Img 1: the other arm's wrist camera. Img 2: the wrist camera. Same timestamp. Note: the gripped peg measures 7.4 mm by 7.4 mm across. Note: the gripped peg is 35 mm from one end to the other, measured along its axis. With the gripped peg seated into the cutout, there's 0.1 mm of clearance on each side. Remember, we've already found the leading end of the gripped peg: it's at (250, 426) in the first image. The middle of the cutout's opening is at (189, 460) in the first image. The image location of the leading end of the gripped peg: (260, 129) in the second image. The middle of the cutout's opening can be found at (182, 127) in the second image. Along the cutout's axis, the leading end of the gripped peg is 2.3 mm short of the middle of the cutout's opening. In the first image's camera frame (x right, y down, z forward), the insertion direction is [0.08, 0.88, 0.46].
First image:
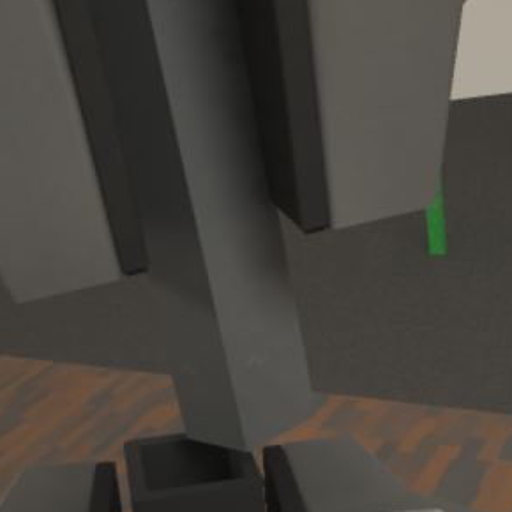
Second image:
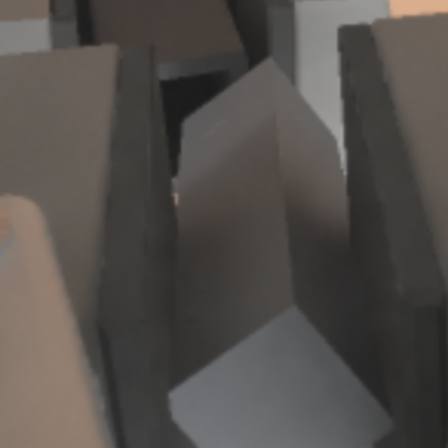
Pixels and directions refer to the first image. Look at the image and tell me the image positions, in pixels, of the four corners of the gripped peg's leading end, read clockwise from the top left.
(186, 438), (253, 405), (316, 415), (247, 452)
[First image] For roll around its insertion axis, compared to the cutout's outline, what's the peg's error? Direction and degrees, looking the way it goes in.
Counterclockwise 31°
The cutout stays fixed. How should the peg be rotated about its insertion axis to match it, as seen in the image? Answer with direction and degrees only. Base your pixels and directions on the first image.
clockwise 31 degrees
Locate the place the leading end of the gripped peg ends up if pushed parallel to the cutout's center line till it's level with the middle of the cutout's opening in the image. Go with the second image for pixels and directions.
(254, 114)
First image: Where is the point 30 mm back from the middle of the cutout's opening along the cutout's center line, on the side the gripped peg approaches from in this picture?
(150, 45)
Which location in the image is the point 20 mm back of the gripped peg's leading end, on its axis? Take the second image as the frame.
(268, 257)
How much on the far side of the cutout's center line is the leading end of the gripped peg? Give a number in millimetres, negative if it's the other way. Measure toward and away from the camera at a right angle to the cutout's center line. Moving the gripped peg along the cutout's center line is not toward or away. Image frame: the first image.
1
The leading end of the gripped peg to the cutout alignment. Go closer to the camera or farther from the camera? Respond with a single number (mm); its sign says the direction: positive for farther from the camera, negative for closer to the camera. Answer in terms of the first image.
-1
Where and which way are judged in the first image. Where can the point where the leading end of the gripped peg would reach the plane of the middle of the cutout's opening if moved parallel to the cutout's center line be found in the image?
(251, 451)
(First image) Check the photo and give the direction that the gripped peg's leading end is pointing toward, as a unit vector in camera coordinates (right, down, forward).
[0.23, 0.91, 0.34]
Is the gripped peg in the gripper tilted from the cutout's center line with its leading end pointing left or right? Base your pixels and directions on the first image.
right
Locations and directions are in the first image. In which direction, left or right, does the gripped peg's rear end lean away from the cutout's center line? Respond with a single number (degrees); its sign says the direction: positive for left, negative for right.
9
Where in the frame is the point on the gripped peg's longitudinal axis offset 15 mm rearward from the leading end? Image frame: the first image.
(209, 239)
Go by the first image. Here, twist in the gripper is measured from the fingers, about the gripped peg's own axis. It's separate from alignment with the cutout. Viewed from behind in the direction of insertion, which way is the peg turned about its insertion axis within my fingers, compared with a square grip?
Anticlockwise
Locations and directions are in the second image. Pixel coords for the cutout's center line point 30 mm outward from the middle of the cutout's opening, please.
(251, 405)
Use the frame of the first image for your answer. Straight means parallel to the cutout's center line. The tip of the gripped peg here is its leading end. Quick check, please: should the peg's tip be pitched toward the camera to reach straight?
No
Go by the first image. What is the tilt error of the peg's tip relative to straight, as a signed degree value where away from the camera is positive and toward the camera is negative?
-7°
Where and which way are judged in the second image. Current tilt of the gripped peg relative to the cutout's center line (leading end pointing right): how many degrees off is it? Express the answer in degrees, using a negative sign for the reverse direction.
6
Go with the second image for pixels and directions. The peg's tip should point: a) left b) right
a
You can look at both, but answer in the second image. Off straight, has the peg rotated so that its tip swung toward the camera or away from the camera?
Away from the camera
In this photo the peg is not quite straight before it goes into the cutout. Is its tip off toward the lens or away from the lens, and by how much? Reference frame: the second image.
Away from the lens, 9°
